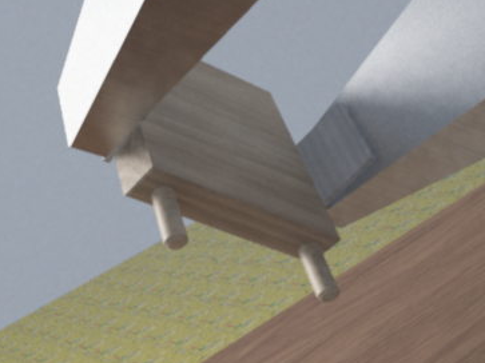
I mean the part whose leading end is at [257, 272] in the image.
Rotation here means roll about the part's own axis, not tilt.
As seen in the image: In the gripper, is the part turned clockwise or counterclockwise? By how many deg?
clockwise, 5°

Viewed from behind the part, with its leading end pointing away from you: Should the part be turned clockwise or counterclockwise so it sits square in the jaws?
clockwise
